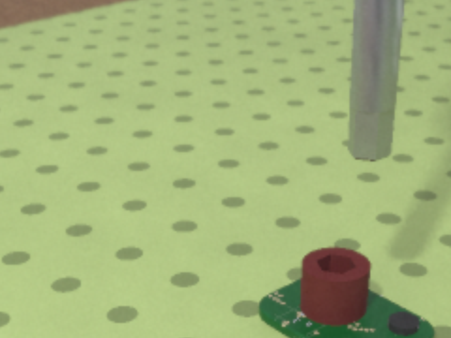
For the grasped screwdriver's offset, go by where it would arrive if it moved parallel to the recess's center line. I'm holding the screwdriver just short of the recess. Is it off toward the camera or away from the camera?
It's off toward the camera.
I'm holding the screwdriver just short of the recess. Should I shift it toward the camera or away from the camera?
I should shift it away from the camera.
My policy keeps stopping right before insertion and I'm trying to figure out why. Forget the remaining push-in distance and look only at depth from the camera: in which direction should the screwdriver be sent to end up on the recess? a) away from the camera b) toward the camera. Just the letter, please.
a
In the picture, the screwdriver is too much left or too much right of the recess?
Too much right
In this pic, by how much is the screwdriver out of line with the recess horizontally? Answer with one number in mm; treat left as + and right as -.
-5.3 mm
